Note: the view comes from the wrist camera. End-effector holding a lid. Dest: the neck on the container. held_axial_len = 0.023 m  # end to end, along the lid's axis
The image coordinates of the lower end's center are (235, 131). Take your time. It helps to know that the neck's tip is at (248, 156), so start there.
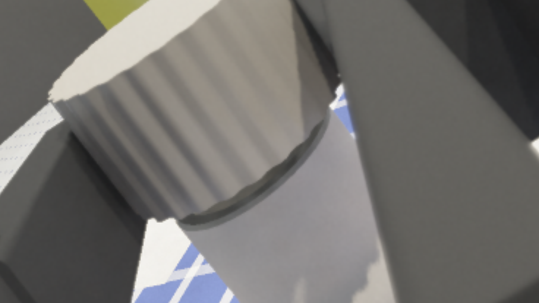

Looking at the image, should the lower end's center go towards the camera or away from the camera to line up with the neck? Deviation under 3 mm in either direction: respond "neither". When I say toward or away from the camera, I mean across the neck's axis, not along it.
Away
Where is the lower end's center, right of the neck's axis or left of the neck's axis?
Right
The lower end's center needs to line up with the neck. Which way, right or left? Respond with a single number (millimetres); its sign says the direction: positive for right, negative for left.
-0.8
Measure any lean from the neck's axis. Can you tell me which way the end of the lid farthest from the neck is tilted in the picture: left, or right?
Right
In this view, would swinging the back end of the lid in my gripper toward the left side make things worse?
No
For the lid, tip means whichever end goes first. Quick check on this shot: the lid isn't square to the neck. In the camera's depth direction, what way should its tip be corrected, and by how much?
Toward the camera, 2°
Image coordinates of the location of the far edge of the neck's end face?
(230, 133)
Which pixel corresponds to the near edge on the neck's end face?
(270, 186)
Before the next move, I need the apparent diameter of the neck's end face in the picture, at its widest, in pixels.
186 px
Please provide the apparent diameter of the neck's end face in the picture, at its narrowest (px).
66 px
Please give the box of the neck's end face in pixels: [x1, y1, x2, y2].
[175, 97, 324, 224]
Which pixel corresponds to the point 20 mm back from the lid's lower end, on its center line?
(164, 34)
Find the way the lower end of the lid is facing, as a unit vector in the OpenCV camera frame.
[0.56, 0.81, 0.19]
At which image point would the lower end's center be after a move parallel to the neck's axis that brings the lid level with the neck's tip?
(264, 169)
